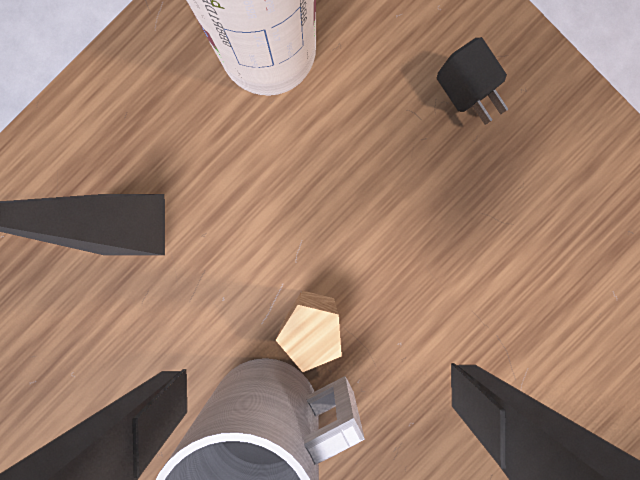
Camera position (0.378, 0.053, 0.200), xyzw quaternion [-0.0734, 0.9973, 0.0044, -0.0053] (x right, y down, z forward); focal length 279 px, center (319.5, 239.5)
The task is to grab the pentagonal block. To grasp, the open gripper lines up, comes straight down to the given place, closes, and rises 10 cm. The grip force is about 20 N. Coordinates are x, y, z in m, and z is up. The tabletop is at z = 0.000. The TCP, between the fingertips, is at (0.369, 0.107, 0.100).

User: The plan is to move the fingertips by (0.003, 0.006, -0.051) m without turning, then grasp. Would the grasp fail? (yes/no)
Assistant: yes
